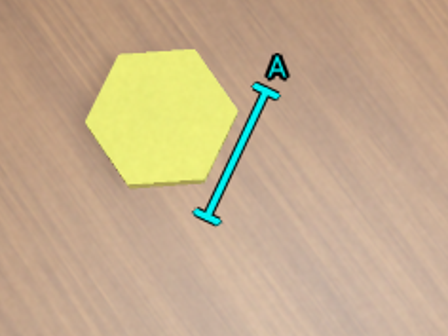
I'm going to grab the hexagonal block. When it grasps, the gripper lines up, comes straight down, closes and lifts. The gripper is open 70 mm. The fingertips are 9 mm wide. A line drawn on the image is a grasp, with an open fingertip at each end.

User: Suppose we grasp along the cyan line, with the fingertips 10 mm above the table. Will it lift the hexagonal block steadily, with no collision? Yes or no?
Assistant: No
